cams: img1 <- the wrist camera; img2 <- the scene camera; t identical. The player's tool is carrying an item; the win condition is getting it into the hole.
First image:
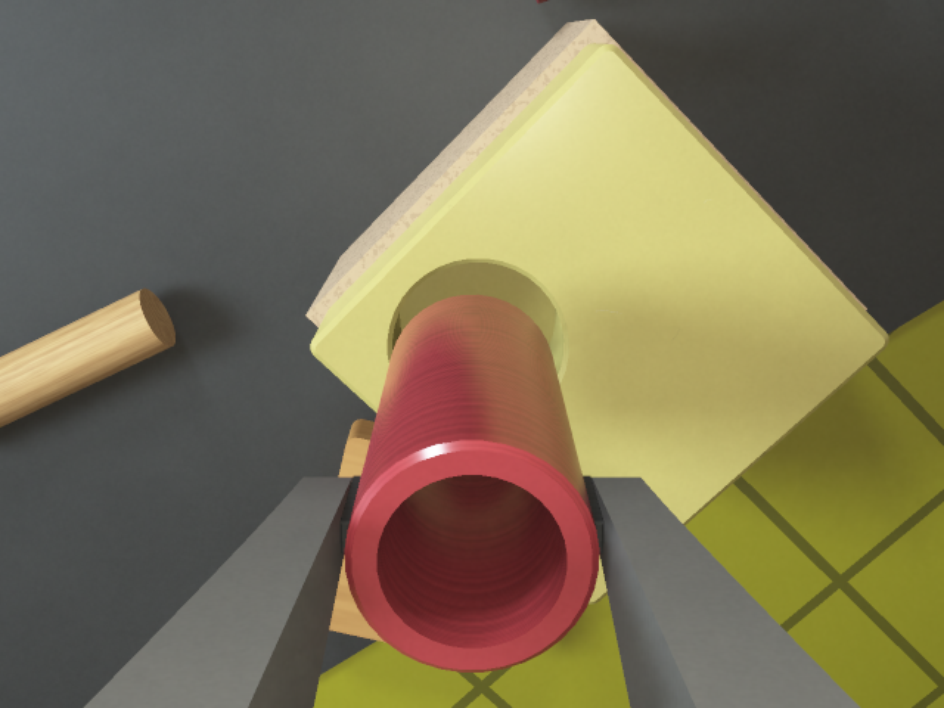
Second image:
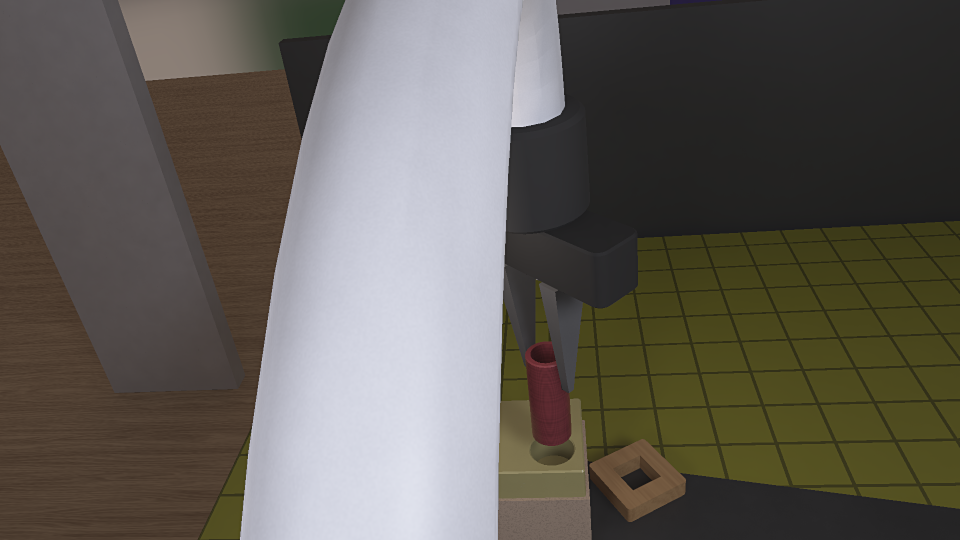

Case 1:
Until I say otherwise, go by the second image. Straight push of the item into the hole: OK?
Yes. It's lined up and straight, so push it straight in.
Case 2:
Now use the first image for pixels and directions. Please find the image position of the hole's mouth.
x=478, y=348
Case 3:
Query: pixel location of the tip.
x=472, y=375
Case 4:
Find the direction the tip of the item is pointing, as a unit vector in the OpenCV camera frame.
[0.00, -0.28, 0.96]
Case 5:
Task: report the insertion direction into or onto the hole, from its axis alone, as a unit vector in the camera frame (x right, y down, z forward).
[0.00, -0.28, 0.96]
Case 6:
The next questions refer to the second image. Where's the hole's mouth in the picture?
x=552, y=448
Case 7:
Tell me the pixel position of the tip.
x=551, y=431
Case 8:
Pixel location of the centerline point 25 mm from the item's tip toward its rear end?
x=550, y=406
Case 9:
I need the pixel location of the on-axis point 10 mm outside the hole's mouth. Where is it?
x=551, y=438
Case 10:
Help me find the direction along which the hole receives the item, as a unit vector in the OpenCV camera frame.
[0.10, 0.85, 0.52]
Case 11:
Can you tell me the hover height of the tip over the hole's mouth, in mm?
18.0
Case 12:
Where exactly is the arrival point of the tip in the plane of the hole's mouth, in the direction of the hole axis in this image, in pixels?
x=553, y=449
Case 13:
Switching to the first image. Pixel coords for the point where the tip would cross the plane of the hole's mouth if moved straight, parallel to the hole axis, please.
x=472, y=348
